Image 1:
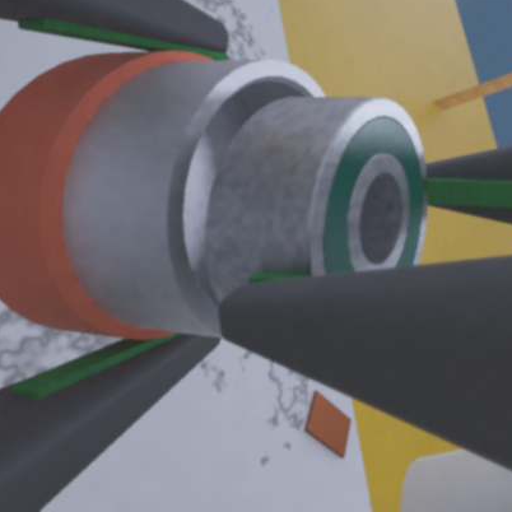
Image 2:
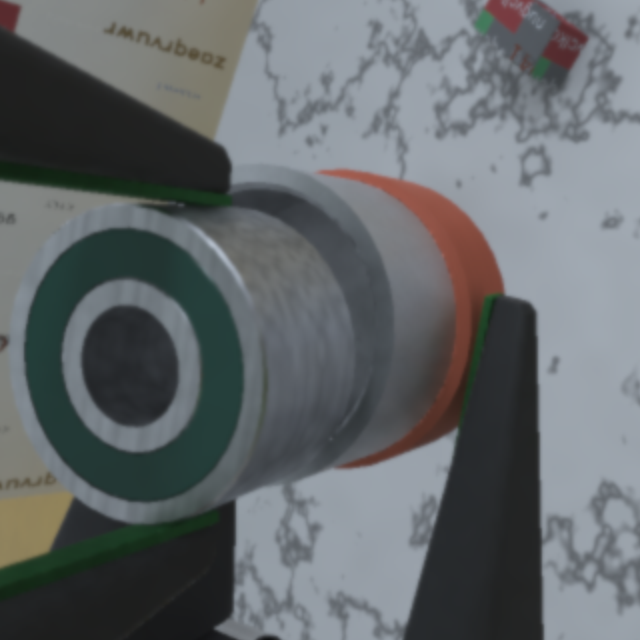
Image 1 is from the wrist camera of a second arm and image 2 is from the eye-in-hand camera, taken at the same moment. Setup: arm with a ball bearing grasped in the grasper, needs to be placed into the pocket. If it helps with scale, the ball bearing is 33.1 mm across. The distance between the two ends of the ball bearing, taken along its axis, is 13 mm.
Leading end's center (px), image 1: [298, 211]
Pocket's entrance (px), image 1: [279, 194]
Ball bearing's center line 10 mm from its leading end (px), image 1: [360, 216]
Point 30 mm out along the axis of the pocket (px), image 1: [474, 204]
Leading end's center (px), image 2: [233, 347]
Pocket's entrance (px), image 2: [251, 325]
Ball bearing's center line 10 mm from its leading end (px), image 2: [159, 360]
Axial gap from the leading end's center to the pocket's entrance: 4.4 mm
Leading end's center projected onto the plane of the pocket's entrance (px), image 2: [261, 344]
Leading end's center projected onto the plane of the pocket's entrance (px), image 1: [271, 209]
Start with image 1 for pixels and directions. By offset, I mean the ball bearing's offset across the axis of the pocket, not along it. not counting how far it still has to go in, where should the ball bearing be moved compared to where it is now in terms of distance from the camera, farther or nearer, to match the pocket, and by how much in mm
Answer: farther, 1.6 mm
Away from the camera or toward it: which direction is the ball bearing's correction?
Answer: Away from the camera.
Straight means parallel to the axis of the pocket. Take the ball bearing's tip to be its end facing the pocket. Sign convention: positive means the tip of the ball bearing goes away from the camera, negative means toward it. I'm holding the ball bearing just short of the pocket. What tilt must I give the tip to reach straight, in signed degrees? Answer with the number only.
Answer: -3
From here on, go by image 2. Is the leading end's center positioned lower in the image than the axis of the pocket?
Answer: Yes
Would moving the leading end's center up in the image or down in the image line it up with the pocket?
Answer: Up
